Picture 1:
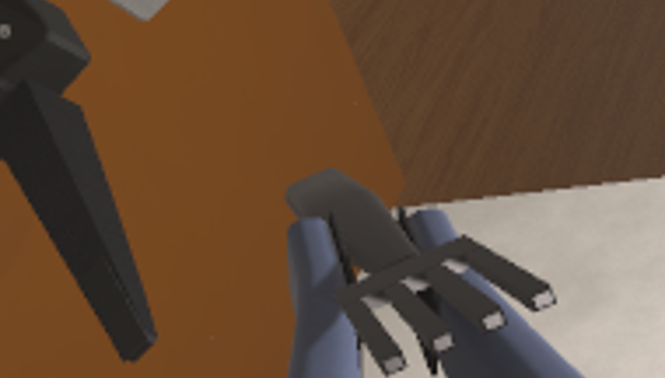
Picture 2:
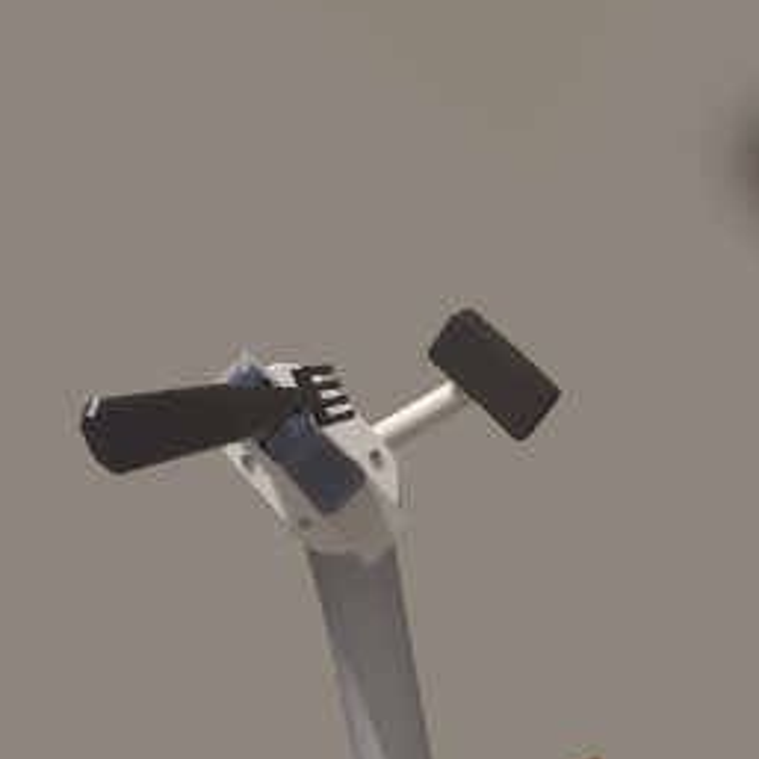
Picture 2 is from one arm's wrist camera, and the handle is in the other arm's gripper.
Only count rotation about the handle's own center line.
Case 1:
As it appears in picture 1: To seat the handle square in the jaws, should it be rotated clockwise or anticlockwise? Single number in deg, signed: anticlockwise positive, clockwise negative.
-19.4
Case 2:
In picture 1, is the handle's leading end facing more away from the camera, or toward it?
away
